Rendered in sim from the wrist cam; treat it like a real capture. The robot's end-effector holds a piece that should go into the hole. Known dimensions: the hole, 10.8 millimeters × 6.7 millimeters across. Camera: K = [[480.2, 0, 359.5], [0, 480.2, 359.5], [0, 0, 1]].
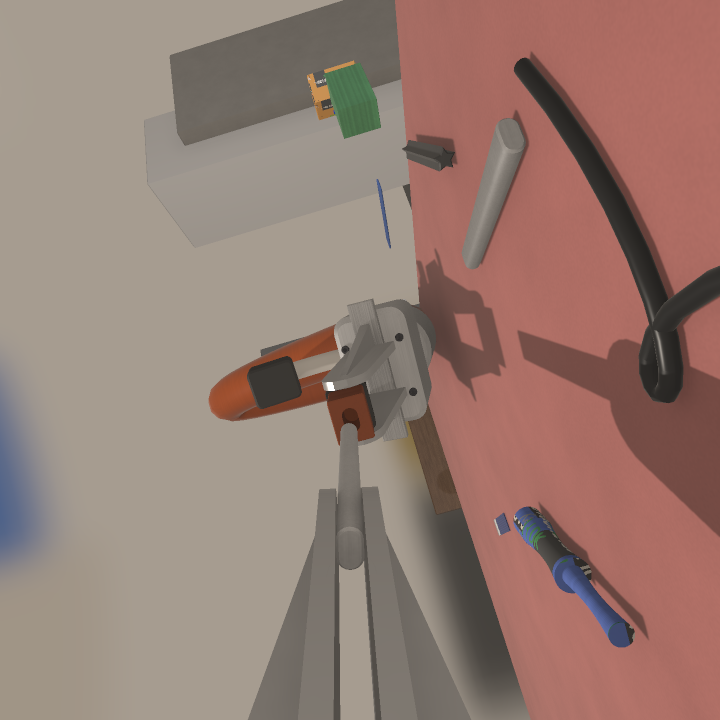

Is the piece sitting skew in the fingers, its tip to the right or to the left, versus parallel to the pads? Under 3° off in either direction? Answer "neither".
neither
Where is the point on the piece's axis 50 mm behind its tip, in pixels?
(349, 495)
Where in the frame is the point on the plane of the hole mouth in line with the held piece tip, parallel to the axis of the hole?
(349, 417)
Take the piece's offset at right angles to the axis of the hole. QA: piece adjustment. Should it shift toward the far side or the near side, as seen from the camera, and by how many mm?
Far side, 1.2 mm
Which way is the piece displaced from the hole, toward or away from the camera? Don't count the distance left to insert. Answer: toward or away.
toward
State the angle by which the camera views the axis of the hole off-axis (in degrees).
17°
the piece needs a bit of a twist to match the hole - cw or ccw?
ccw
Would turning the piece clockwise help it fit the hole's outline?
No.
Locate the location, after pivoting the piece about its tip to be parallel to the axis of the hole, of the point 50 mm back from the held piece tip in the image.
(349, 495)
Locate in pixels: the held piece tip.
(349, 435)
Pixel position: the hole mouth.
(351, 420)
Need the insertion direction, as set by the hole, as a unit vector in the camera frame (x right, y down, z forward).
[-0.02, -0.16, 0.99]
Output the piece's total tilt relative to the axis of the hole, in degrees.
0°
